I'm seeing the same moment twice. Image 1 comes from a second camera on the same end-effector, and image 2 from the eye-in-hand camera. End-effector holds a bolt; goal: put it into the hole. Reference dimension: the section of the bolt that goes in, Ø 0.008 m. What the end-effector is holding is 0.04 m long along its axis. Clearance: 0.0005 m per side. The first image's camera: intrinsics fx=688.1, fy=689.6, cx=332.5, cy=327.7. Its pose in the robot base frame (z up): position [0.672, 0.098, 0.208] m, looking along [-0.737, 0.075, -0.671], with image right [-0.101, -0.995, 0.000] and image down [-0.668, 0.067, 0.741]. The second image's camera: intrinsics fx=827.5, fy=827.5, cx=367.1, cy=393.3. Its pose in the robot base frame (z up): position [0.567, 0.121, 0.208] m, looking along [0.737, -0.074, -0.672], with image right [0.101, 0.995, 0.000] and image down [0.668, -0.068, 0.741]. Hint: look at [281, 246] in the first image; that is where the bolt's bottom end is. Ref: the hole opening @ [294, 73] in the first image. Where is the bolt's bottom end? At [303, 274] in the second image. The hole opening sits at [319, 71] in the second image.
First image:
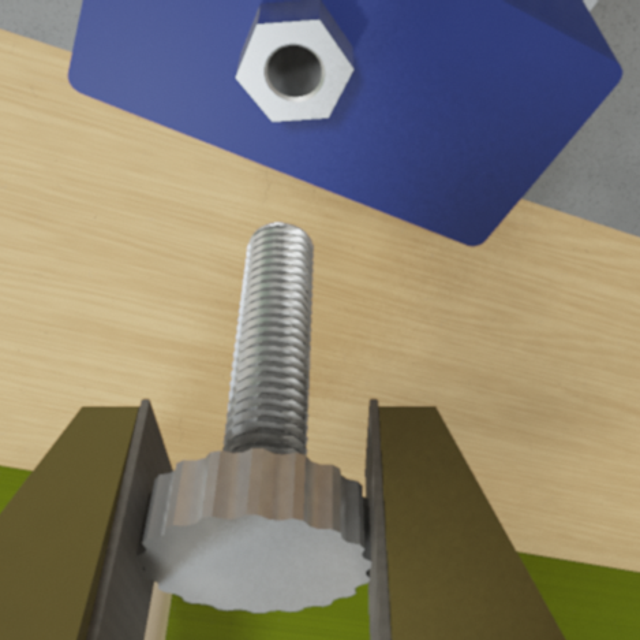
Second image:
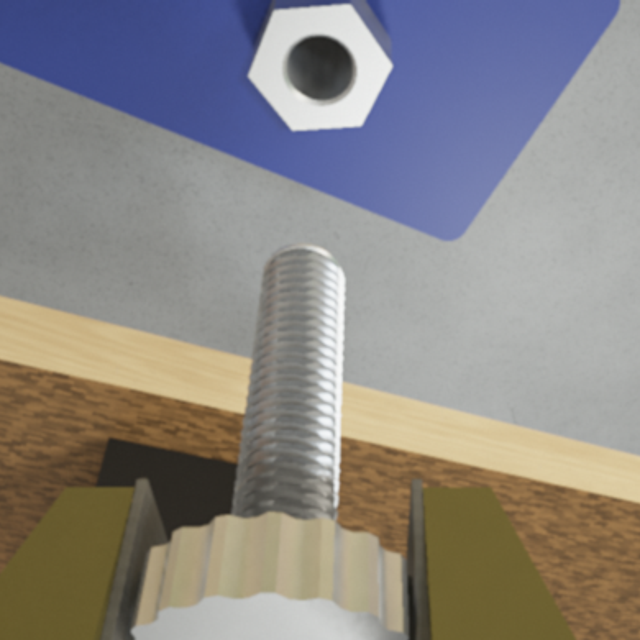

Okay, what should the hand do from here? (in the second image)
It's lined up and straight, so push it straight in.
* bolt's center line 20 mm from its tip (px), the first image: [270, 377]
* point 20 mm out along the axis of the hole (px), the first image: [289, 143]
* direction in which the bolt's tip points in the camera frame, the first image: [0.00, -0.74, 0.67]
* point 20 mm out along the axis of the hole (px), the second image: [313, 153]
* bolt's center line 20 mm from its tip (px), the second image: [291, 431]
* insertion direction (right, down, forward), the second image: [0.00, -0.74, 0.67]
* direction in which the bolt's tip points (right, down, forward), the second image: [0.00, -0.74, 0.67]
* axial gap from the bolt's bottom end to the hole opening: 41.8 mm
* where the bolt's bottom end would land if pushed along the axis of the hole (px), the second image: [319, 69]
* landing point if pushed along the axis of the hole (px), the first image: [294, 74]
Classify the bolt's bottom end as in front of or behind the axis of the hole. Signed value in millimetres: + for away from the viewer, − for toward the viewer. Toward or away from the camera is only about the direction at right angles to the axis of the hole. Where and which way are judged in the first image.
0.2
